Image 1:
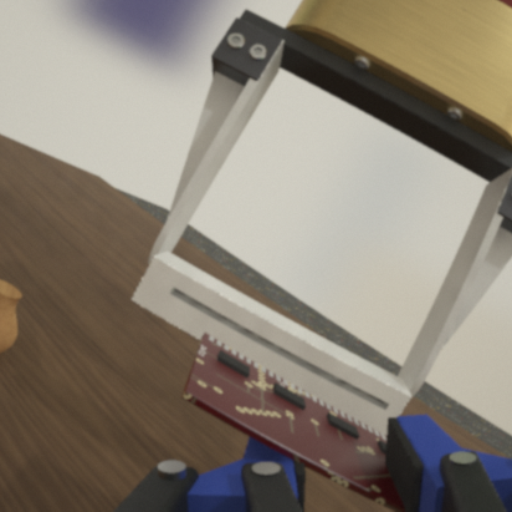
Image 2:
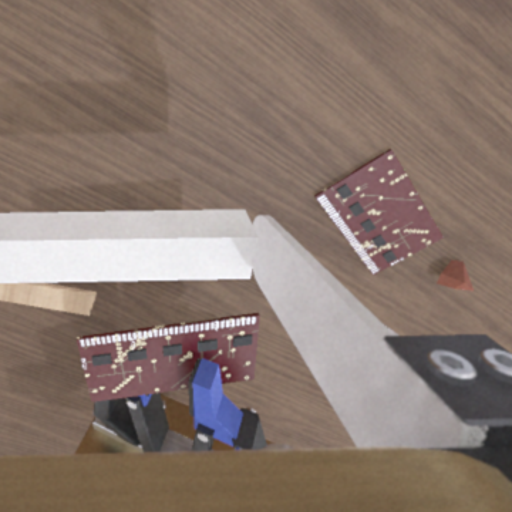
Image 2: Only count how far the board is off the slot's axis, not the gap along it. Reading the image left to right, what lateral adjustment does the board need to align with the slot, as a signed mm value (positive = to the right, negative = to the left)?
-14.9 mm

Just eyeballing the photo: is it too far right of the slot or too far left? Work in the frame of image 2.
It's too far right.

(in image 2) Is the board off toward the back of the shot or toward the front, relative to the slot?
Toward the back

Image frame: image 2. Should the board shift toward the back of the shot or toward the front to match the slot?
Toward the front

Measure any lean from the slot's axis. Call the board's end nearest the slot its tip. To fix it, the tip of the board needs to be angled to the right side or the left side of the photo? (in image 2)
It needs to be angled to the right side.
